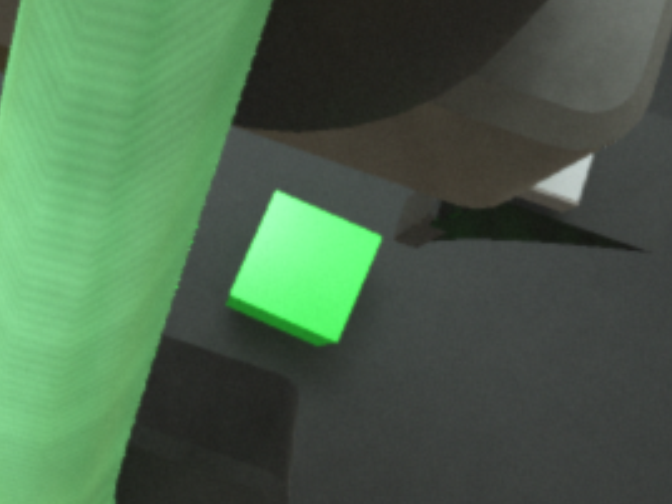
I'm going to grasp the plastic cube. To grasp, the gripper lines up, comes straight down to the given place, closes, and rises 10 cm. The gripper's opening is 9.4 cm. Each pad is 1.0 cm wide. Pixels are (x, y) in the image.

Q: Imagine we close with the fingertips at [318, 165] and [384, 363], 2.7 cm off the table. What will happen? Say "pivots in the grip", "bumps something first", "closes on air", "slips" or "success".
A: slips
